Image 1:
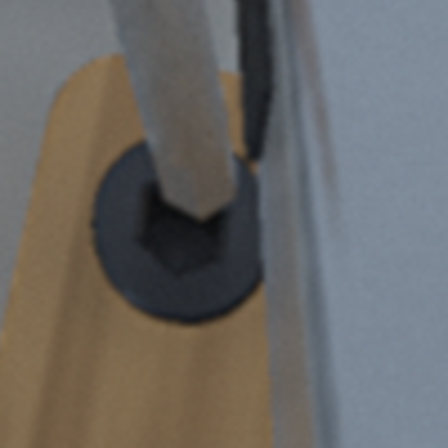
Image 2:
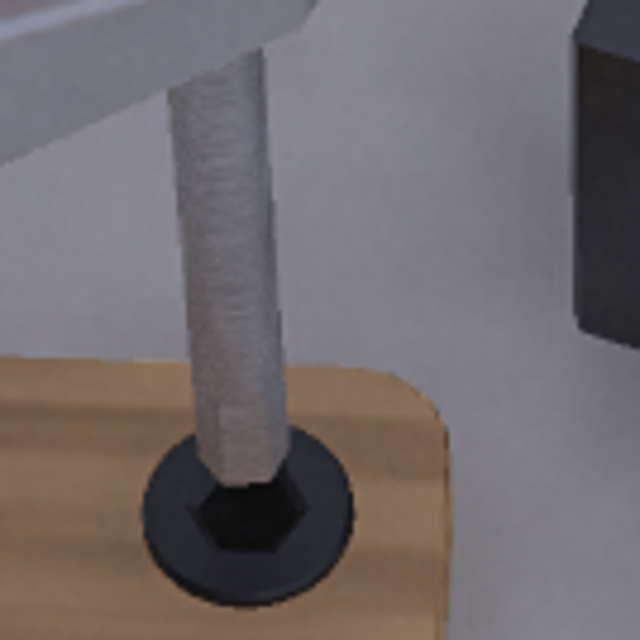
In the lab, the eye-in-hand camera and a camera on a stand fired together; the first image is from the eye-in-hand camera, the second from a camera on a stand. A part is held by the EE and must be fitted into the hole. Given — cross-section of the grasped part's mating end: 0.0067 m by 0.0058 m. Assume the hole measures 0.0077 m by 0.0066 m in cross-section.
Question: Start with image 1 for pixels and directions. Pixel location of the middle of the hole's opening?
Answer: (183, 221)

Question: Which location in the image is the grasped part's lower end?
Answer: (200, 179)

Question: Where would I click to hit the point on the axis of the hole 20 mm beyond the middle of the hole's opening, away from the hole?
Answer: (193, 123)

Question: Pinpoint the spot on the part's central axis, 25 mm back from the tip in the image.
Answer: (164, 34)

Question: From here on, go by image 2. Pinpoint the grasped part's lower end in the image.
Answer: (244, 456)

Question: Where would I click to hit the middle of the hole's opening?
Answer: (247, 506)

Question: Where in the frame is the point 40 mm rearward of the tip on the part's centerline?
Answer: (215, 79)

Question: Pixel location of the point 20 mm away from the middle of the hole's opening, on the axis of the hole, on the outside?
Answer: (232, 364)

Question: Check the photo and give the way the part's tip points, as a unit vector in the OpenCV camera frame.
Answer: [0.06, 0.58, 0.81]

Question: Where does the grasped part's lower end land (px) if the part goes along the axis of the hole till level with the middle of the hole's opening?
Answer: (250, 518)

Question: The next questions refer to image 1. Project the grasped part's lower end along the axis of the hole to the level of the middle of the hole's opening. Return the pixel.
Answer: (195, 220)

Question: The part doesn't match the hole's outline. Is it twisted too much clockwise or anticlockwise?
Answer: anticlockwise

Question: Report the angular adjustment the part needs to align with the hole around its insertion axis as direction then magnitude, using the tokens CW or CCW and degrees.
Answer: CW 11

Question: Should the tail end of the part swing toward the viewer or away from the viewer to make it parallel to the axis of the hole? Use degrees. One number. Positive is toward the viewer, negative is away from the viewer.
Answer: 0

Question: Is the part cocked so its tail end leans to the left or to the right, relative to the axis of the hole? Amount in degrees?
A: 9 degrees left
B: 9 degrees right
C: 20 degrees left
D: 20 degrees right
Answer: A

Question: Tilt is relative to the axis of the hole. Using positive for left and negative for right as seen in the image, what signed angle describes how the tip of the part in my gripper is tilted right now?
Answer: -9°
